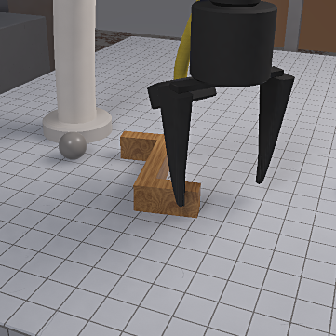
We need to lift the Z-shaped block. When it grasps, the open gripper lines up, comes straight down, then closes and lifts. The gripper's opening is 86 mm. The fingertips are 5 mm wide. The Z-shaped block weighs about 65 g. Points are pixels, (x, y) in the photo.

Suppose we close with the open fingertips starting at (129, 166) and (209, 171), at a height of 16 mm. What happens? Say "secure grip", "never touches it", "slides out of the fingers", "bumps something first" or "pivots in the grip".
secure grip
